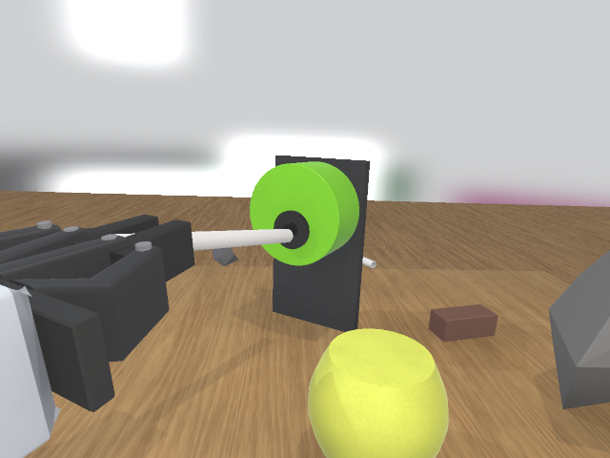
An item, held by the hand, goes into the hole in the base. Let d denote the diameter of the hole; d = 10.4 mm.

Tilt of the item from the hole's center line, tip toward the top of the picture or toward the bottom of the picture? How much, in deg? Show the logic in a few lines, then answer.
Tip at (287, 235)
50 mm back along its center line: (231, 238)
If it were straight, that would be at (234, 256)
The difference has a component of 17.9 px toward the top of the picture
At about 2.05 px/mm, that's 17.9 / 2.05 = 8.7 mm
Its back end leans asin(8.7 / 50) = 10° that way, so its tip points toward the bottom of the picture
Answer: down, 10°
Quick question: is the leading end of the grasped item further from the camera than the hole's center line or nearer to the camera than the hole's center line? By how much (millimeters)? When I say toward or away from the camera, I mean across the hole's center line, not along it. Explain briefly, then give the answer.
Tip at (287, 235), hole at (290, 230)
Gap along the axis ≈ 11.3 mm
Pushed straight in, it lands at (296, 231)
Its miss has a component of 5.2 px nearer to the camera
Scale that way ≈ 1.34 px/mm
Offset = 5.2 / 1.34 = 3.9 mm
Answer: nearer, 3.9 mm
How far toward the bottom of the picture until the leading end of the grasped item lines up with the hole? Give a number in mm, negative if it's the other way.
-2.4
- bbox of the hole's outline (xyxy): [283, 222, 297, 238]
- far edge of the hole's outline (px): (283, 232)
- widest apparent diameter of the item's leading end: 14 px
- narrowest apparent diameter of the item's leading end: 11 px
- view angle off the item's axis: 33°
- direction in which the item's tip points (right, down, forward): [0.51, -0.02, 0.86]
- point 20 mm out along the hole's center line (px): (272, 236)
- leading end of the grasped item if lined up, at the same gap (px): (280, 233)
